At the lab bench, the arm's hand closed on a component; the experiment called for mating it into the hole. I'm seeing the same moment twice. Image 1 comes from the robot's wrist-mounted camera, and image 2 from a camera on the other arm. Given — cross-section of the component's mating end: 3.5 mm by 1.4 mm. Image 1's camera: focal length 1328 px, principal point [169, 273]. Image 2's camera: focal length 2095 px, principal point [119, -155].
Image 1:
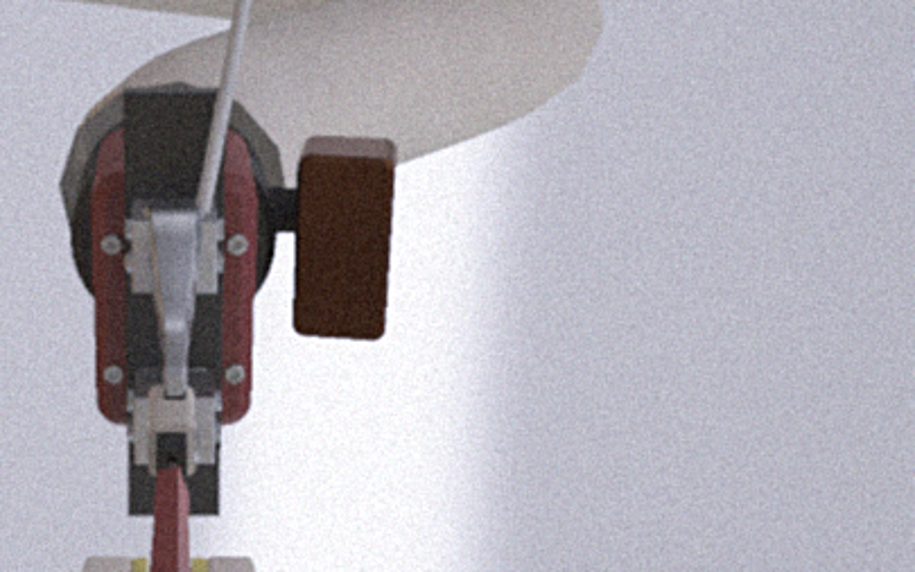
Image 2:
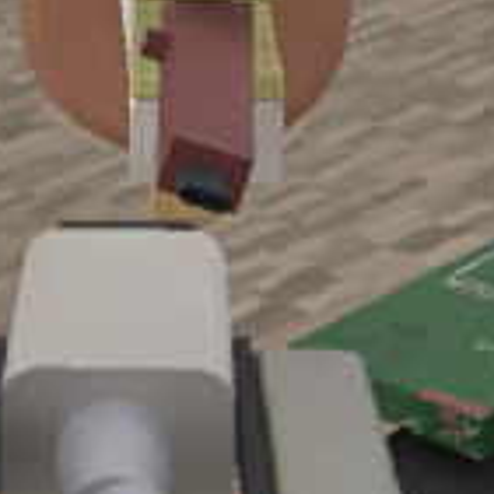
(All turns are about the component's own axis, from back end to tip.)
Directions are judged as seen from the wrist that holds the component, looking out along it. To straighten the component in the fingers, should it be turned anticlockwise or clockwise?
Clockwise
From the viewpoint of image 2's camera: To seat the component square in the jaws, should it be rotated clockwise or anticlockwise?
Anticlockwise
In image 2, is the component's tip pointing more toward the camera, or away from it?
Toward
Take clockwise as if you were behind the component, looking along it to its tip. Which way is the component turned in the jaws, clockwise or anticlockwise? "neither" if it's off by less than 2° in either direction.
Anticlockwise
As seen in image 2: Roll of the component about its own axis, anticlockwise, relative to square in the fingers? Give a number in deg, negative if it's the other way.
-17.5
